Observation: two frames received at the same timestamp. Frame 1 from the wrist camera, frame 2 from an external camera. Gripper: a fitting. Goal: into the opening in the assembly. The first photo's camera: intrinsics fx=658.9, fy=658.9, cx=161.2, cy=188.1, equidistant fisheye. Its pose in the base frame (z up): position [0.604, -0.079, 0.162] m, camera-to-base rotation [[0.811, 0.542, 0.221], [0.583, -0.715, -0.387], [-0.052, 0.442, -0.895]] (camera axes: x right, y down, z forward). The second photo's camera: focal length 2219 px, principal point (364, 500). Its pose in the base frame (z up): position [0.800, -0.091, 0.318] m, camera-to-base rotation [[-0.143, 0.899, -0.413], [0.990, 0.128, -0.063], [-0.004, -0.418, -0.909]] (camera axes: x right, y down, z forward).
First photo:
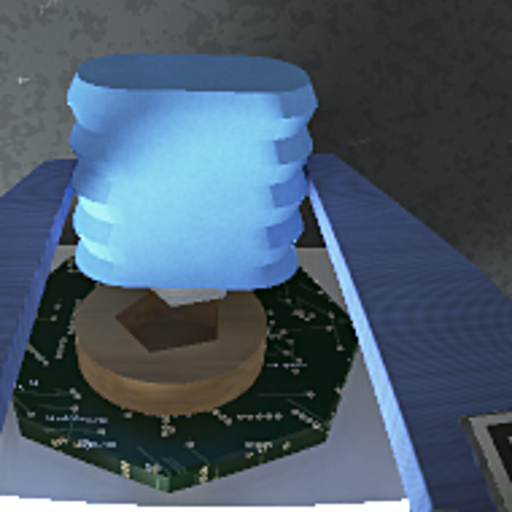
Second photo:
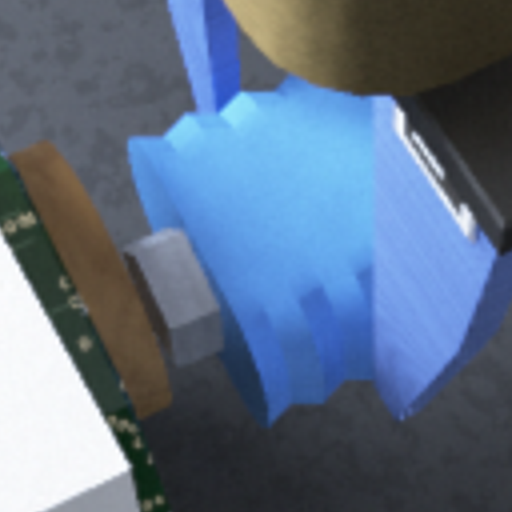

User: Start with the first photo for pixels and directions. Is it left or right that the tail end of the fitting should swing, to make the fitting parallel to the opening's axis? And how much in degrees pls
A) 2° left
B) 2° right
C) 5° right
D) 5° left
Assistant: A

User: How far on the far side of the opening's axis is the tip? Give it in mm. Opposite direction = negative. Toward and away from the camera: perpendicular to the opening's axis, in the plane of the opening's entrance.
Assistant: +7.1

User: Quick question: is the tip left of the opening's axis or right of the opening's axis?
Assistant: right
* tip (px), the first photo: (186, 281)
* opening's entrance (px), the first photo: (170, 318)
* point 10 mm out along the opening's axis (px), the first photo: (170, 278)
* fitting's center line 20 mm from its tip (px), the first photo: (189, 198)
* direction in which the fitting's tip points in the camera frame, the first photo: [-0.01, 0.90, 0.44]
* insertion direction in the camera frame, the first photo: [0.02, 0.90, 0.44]
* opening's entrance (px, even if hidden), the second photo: (105, 274)
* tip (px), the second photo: (149, 304)
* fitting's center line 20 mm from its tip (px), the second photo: (277, 248)
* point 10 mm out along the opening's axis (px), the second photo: (170, 244)
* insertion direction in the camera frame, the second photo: [-0.88, 0.44, -0.20]
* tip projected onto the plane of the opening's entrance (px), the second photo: (120, 317)
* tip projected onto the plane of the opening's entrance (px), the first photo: (186, 298)
